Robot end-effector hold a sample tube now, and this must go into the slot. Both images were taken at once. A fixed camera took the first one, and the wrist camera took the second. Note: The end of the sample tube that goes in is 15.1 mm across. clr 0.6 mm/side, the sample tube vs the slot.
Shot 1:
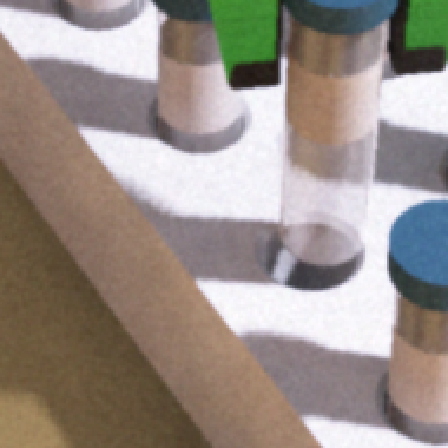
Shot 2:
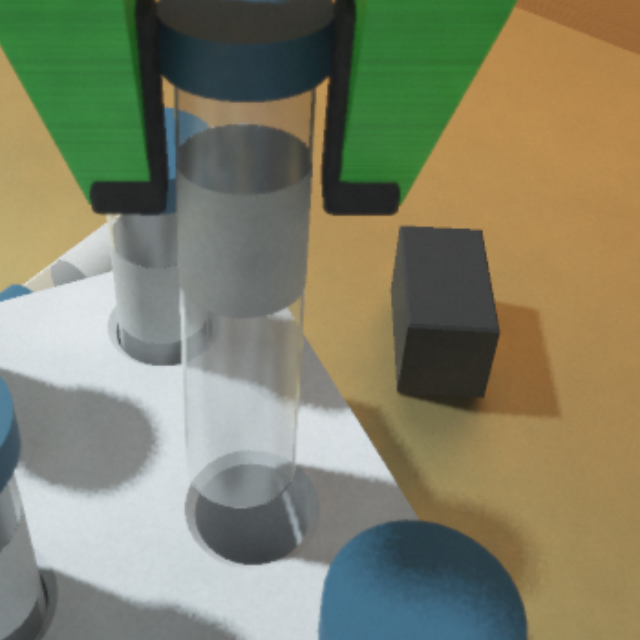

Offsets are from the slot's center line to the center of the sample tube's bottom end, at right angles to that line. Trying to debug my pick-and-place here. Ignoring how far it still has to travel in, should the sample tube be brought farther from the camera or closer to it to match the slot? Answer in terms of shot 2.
Closer
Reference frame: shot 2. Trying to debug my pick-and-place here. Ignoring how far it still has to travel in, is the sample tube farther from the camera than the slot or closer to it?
Farther
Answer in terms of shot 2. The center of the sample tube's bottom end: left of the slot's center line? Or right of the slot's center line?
Left
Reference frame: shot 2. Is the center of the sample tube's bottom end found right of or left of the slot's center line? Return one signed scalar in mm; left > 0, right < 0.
+1.7
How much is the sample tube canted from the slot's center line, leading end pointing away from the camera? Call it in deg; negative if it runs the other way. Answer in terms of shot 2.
-6
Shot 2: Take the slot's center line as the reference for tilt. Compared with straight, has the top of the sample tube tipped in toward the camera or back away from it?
It has tipped 6 degrees back away from the camera.
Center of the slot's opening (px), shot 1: (310, 250)
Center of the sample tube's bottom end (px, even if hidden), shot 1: (322, 233)
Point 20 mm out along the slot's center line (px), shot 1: (313, 169)
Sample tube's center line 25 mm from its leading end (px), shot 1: (329, 140)
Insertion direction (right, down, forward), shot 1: [0.05, 0.75, 0.66]
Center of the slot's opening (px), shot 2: (252, 506)
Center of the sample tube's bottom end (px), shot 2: (240, 468)
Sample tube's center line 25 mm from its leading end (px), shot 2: (242, 330)
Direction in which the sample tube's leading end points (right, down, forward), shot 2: [0.00, 0.84, 0.55]
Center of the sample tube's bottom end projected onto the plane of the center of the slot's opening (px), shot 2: (240, 494)
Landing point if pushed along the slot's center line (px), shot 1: (321, 258)
